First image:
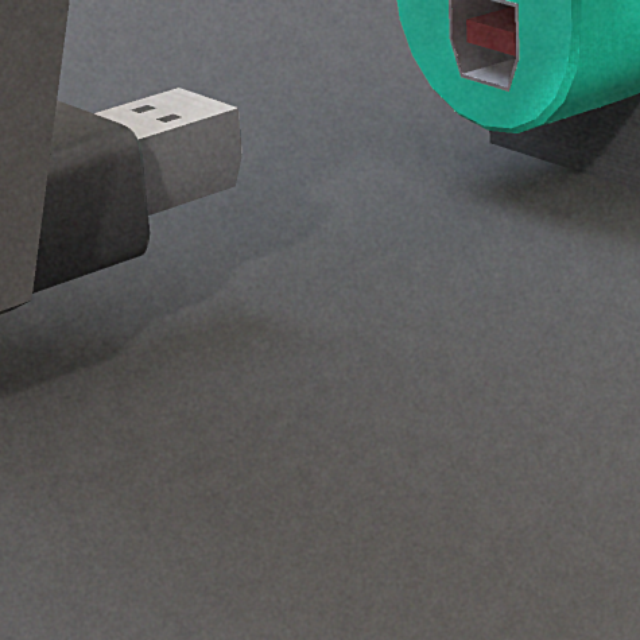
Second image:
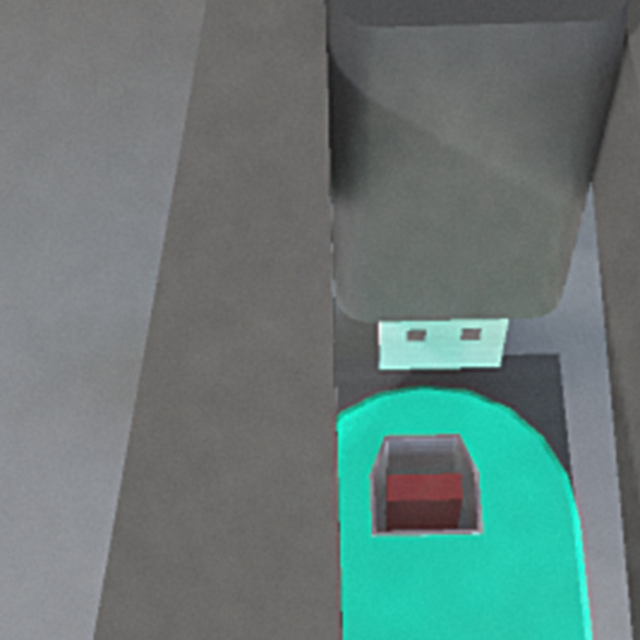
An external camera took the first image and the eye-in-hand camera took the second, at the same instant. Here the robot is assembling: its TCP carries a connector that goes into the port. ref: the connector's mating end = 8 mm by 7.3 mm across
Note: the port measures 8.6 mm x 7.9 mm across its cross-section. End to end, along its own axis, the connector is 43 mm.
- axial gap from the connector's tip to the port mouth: 31.8 mm
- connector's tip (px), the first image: [213, 137]
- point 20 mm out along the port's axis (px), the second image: [433, 403]
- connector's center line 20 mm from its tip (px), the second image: [450, 176]
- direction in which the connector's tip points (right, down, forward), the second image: [0.03, 0.55, 0.84]
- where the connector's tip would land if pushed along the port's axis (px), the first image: [485, 57]
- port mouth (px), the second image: [424, 484]
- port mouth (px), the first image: [484, 39]
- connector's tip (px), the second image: [436, 319]
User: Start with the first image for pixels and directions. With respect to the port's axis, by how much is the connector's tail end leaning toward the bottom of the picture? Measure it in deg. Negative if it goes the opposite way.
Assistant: 1
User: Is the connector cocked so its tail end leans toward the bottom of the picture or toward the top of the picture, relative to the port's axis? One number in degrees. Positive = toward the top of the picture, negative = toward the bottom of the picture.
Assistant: -1
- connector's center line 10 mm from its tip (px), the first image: [118, 168]
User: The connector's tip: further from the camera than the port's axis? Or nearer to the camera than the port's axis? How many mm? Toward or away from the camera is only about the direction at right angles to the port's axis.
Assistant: further, 0.6 mm
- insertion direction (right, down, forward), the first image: [0.70, -0.29, 0.66]
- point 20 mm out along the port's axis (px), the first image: [318, 87]
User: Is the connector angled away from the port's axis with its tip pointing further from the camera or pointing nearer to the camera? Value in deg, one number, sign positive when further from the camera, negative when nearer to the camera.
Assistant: -1
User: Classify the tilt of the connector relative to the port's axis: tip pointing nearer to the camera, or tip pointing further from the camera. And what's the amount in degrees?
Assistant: nearer, 1 degree
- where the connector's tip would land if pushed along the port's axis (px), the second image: [422, 464]
